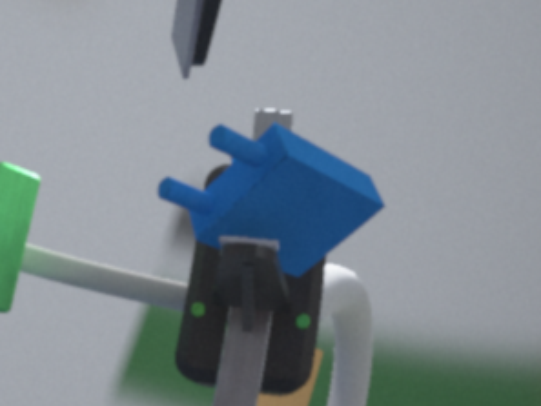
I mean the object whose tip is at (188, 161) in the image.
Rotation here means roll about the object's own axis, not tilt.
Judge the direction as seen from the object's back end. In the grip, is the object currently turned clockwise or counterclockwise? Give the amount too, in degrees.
clockwise, 29°
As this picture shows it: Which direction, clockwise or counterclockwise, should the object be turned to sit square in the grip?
clockwise
